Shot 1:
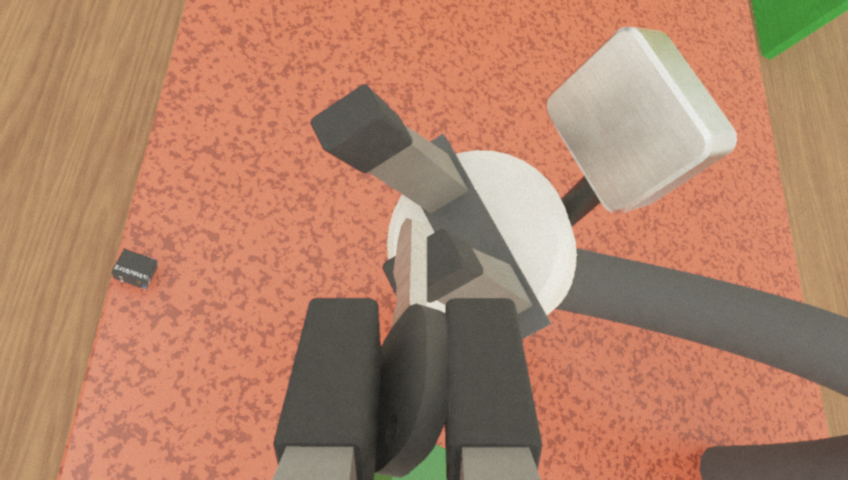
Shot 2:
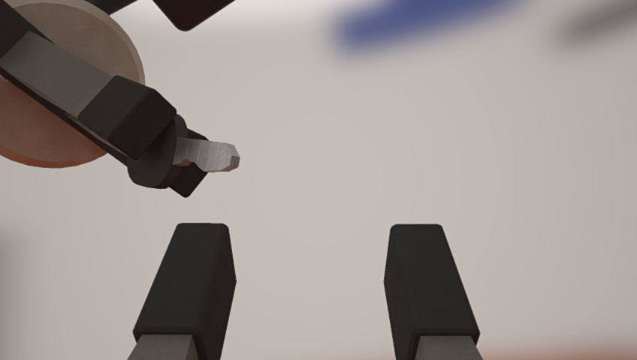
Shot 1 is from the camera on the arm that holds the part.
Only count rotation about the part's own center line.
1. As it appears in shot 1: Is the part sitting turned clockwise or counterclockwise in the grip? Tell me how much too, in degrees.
clockwise, 25°
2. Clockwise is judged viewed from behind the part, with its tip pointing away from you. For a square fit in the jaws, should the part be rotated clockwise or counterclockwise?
counterclockwise
